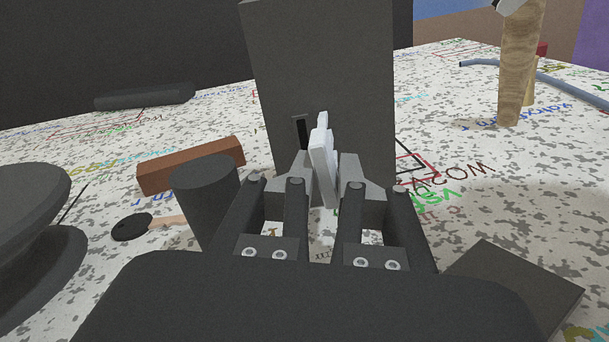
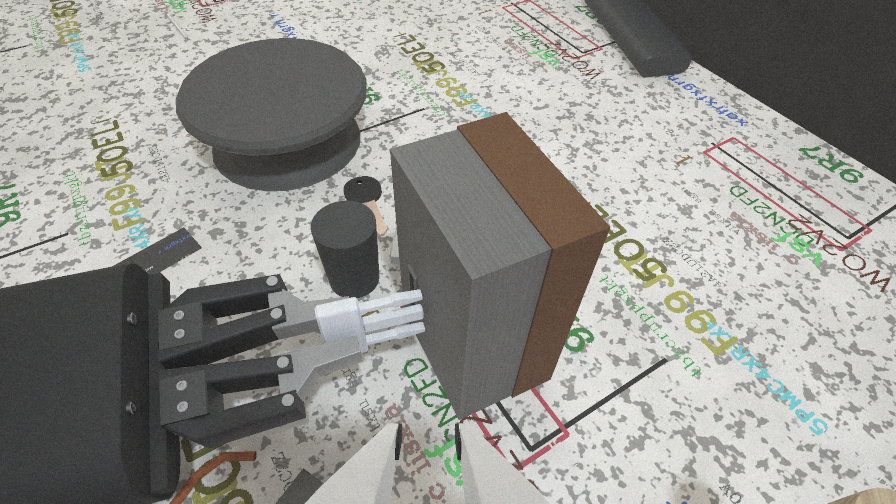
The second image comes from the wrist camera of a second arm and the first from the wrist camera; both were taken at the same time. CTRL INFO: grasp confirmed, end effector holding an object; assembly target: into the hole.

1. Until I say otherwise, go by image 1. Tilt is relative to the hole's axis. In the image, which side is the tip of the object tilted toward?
Right
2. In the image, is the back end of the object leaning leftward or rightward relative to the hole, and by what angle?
Leftward, 10°
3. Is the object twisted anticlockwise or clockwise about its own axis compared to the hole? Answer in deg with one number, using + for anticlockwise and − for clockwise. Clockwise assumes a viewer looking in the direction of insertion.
6
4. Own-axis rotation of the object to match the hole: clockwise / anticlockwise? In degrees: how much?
clockwise, 6 deg
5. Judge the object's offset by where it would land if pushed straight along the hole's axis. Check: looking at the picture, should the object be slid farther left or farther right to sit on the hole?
Farther left
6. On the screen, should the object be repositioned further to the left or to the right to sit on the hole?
It should be repositioned further to the left.
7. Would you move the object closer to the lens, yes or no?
No
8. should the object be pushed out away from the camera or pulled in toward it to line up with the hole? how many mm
pushed out away from the camera, 2.7 mm
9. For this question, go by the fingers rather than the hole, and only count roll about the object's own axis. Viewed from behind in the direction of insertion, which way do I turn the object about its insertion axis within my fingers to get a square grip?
Clockwise
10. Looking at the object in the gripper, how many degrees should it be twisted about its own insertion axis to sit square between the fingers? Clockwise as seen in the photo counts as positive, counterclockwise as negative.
17°
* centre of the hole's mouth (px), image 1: (304, 144)
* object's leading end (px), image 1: (328, 134)
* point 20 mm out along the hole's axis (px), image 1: (308, 162)
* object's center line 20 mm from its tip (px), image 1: (327, 152)
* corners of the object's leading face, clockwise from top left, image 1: (319, 112), (326, 110), (337, 154), (330, 155)
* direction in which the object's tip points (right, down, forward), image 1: [0.10, -0.52, 0.85]
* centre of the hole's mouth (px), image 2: (412, 293)
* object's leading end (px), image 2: (422, 311)
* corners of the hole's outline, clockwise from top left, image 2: (409, 270), (413, 278), (415, 314), (411, 306)
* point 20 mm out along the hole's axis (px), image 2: (370, 309)
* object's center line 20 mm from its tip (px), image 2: (377, 321)
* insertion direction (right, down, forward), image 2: [0.90, -0.33, 0.29]
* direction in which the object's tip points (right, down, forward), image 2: [0.96, -0.21, 0.18]
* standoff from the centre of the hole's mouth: 0.6 mm
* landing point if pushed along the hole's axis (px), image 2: (423, 310)
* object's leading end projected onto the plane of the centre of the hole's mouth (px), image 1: (328, 133)
